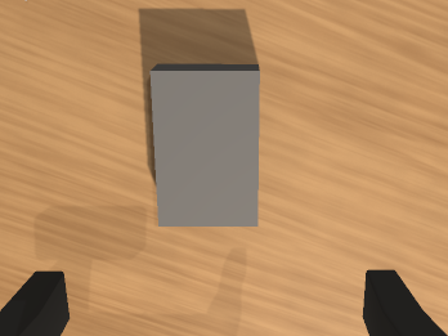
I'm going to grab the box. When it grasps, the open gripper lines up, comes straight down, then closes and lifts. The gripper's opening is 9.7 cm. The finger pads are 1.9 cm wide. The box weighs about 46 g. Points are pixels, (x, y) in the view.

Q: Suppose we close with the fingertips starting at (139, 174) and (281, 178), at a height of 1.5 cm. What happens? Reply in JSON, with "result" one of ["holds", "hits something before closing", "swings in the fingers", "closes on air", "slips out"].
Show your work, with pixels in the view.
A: Way in: clear.
The fingers overlap it by 1.1 cm from their tips.
Width at the pads: 6.7 cm
Once gripped, the pads press on it head-on.
Weight: about 46 g
Center of mass: (208, 146), 2.1 cm horizontally from the middle of where it's gripped
The pads can hold that.
Answer: {"result": "holds"}
